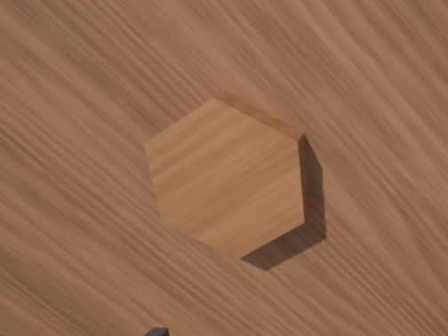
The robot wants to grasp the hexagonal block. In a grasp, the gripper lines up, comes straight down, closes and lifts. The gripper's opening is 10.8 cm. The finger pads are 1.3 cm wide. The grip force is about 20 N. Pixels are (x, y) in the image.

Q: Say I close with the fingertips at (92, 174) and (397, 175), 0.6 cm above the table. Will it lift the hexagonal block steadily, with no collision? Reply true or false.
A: true
